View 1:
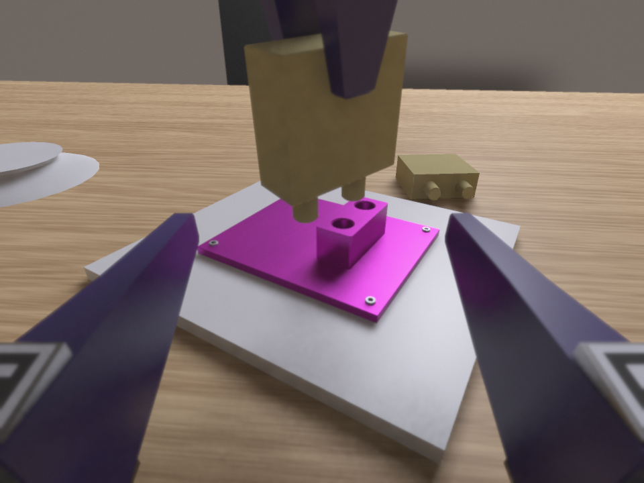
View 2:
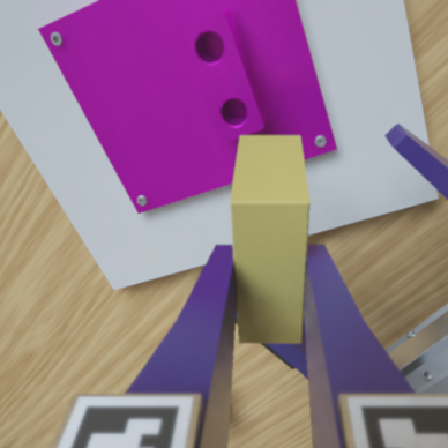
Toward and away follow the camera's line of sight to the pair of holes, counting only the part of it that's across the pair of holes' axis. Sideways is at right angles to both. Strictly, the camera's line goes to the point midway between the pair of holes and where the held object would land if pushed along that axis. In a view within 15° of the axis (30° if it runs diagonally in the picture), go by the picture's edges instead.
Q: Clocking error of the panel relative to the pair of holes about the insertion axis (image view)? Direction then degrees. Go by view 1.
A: CW 20 deg

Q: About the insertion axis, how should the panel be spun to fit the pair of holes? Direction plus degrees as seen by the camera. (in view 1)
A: CCW 20°

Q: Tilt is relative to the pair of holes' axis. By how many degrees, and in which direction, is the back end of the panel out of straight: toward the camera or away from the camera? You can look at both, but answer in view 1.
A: 7°, toward the camera

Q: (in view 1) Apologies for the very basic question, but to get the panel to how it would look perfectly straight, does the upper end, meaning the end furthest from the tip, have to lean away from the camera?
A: Yes

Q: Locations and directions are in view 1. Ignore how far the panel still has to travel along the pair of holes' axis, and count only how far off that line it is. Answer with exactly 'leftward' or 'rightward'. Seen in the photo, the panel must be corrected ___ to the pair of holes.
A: rightward

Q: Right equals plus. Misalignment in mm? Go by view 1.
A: -10 mm

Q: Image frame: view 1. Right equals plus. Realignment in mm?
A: 10 mm

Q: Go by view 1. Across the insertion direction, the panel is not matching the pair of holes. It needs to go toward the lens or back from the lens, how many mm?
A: Back from the lens, 34 mm.

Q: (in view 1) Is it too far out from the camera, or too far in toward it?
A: Too far in toward the camera, 34 mm.

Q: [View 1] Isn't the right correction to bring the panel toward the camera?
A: No
